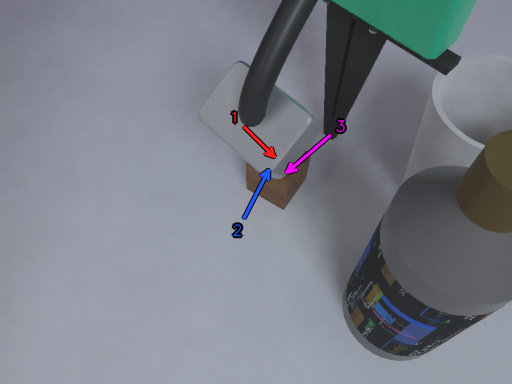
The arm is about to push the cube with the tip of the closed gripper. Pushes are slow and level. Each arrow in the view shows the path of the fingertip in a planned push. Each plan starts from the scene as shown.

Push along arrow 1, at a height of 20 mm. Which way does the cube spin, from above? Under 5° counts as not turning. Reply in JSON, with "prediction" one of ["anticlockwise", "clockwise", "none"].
{"prediction": "clockwise"}

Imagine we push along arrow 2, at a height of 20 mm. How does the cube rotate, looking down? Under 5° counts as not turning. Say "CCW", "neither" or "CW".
CW

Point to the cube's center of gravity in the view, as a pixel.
(277, 171)
